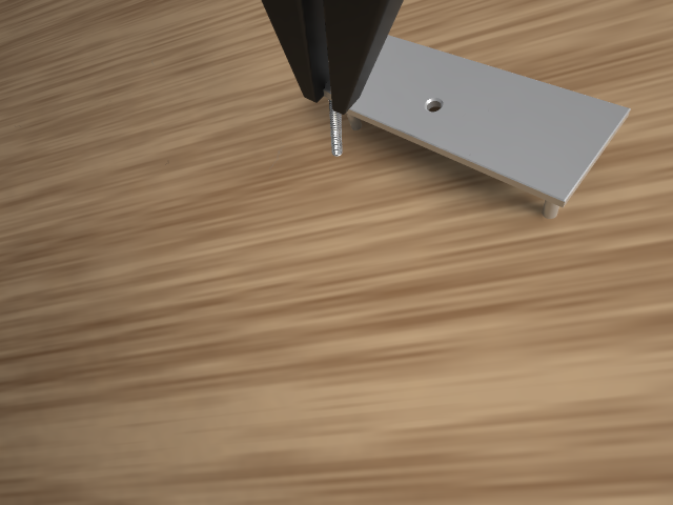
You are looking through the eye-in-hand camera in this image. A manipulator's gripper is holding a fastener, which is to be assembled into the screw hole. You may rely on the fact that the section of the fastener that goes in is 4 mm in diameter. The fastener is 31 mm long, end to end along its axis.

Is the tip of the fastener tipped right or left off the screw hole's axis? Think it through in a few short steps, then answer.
Tip at [337, 152]
10 mm back along its center line: [336, 133]
If it were straight, that would be at [329, 135]
The difference has a component of 7.2 px right
At about 2.79 px/mm, that's 7.2 / 2.79 = 2.6 mm
Its top leans asin(2.6 / 10) = 15° that way, so its tip points left
Answer: Left
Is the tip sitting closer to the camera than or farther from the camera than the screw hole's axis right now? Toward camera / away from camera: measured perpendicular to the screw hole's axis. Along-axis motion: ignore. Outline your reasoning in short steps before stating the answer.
Tip at [337, 152], screw hole at [433, 104]
Gap along the axis ≈ 5.2 mm
Pushed straight in, it lands at [340, 161]
Its miss has a component of 24.9 px closer to the camera
Scale that way ≈ 1.96 px/mm
Offset = 24.9 / 1.96 = 12.7 mm
Answer: Closer
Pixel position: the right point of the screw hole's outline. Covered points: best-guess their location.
[440, 102]
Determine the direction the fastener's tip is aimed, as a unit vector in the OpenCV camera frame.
[0.03, 0.50, 0.87]
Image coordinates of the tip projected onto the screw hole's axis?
[432, 94]
